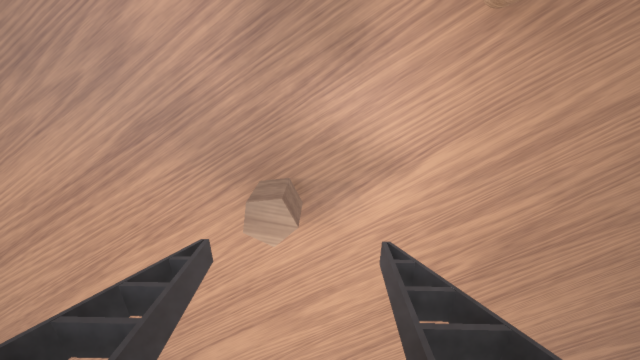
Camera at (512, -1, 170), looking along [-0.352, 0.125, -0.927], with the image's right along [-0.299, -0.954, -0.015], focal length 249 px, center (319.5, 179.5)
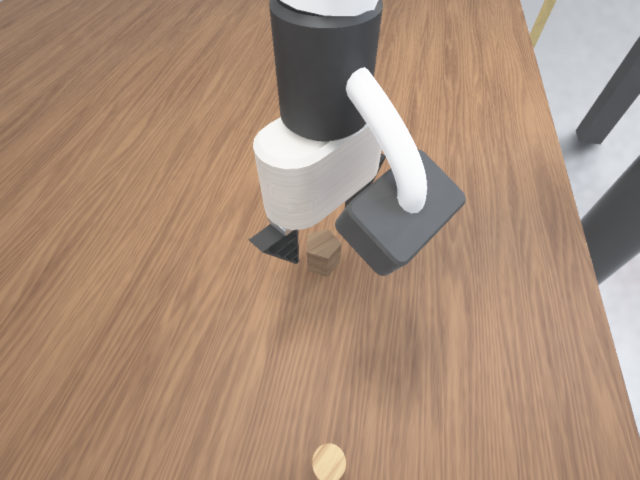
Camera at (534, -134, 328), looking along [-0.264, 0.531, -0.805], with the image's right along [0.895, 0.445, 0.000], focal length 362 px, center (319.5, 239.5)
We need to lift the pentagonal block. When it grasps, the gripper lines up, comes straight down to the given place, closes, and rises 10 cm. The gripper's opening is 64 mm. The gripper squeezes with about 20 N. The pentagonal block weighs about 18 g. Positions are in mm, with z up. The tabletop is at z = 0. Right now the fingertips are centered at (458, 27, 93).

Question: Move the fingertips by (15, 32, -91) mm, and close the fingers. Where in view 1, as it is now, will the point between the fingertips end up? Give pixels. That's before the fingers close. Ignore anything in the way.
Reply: (259, 163)

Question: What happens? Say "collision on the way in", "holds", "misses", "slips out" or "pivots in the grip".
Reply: misses
